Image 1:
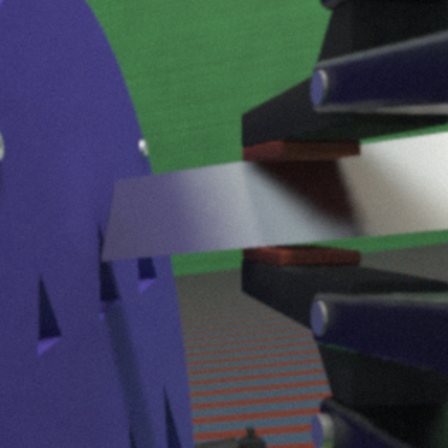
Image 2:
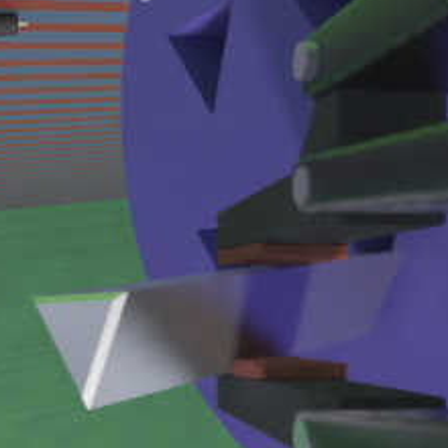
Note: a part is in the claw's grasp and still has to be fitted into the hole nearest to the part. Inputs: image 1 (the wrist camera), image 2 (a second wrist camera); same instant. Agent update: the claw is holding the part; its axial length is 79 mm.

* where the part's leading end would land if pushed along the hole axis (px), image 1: (100, 234)
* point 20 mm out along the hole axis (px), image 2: (292, 241)
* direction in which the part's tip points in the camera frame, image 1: [-0.87, 0.11, 0.47]
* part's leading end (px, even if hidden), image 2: (365, 281)
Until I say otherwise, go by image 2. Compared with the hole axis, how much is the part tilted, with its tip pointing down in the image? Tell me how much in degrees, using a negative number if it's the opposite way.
0
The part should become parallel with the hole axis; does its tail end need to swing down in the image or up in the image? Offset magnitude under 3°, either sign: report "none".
none
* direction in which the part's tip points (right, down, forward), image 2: [0.70, -0.11, 0.71]
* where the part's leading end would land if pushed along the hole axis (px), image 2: (378, 278)
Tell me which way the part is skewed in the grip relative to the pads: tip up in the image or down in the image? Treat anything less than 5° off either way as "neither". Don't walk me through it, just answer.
up
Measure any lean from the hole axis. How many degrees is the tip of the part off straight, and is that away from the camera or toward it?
17°, away from the camera
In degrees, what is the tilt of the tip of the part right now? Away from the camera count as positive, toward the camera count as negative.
+17°
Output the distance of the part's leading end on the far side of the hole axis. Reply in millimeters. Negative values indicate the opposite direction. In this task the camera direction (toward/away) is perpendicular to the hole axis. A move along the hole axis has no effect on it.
-0.2
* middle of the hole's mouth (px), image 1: (107, 280)
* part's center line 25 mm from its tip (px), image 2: (295, 293)
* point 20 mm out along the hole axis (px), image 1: (204, 267)
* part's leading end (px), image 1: (116, 231)
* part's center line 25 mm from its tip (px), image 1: (232, 219)
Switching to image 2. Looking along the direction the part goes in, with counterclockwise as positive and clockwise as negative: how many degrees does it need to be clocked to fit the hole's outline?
4°
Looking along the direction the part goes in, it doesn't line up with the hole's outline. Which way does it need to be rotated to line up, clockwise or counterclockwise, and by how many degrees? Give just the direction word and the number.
counterclockwise 4
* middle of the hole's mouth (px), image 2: (370, 230)
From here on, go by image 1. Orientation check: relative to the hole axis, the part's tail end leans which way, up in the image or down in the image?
down
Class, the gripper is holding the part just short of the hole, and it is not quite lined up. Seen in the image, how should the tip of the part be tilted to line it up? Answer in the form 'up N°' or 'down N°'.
down 2°
